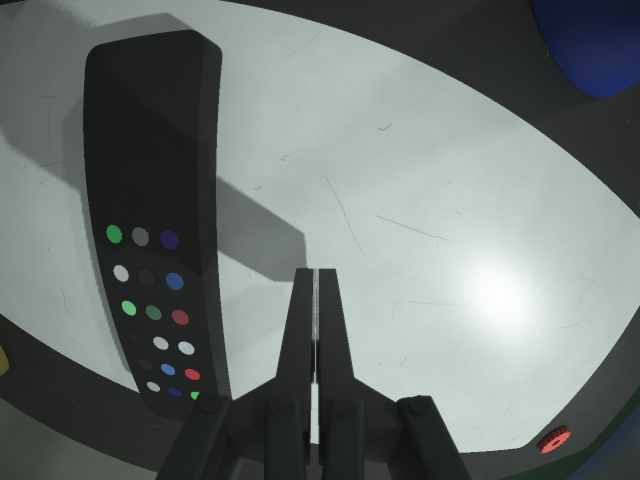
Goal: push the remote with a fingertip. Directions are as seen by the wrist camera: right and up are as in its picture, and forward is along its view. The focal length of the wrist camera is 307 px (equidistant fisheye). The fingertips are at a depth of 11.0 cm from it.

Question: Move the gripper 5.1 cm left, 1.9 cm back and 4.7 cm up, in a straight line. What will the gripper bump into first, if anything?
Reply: The remote
